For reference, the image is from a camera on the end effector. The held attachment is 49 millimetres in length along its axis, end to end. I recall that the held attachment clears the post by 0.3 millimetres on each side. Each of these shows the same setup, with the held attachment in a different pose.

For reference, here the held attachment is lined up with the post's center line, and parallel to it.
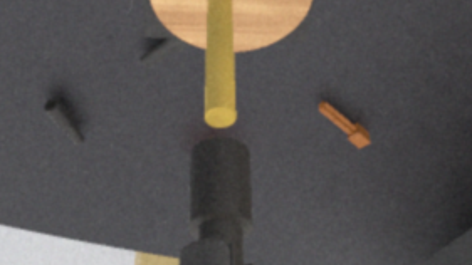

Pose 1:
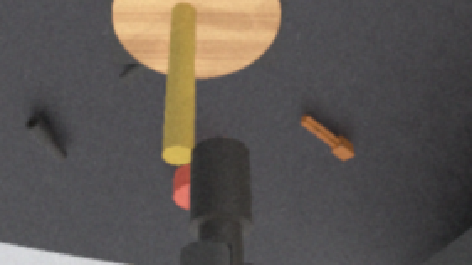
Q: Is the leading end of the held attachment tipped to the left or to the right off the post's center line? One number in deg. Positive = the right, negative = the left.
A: 1
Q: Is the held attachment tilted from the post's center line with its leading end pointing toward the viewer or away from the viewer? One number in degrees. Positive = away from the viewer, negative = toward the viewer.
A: 0

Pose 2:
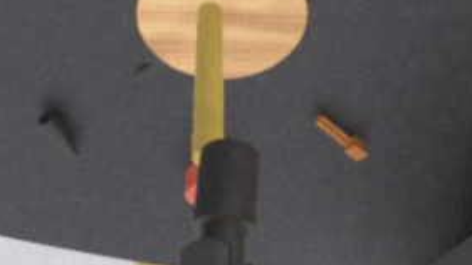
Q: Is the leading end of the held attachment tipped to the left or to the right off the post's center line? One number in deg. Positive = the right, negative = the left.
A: 4
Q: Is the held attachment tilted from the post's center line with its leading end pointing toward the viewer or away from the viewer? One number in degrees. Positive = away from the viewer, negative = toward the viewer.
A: 0

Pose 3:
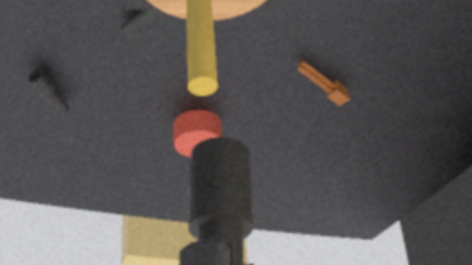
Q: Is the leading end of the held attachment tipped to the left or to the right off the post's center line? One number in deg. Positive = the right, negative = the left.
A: 3
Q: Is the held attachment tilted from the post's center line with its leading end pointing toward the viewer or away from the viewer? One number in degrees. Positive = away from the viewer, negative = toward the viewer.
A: 4

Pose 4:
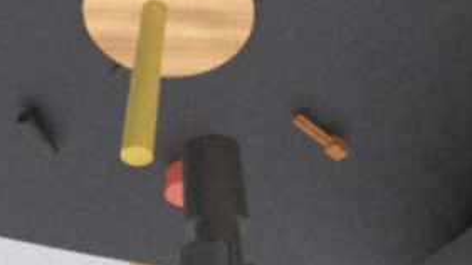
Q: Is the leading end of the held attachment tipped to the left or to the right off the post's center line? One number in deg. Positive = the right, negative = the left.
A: -4
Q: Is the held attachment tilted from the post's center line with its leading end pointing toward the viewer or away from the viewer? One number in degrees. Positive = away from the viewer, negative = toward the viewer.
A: -2

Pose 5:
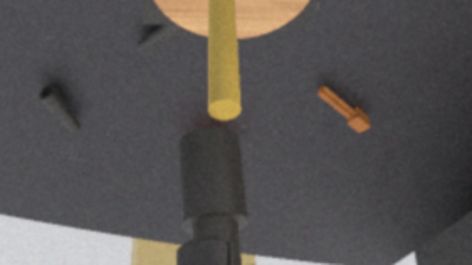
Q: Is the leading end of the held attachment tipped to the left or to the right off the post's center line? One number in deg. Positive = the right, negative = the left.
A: -3
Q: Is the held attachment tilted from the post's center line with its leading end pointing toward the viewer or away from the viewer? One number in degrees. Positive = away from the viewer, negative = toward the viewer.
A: -6

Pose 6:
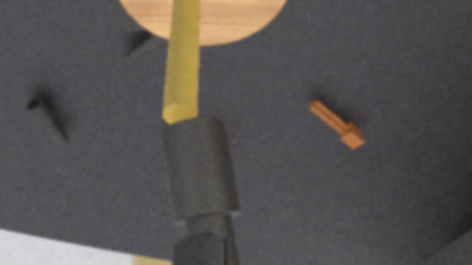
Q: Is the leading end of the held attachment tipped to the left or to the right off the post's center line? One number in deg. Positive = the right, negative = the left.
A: -11
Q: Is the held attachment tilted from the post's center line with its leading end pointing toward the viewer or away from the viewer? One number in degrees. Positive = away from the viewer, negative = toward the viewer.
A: -20

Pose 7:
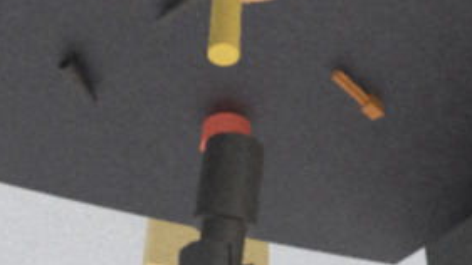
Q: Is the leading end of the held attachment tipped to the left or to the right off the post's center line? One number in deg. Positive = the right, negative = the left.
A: 4
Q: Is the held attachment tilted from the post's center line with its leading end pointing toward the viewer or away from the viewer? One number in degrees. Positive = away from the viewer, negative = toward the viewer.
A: -4
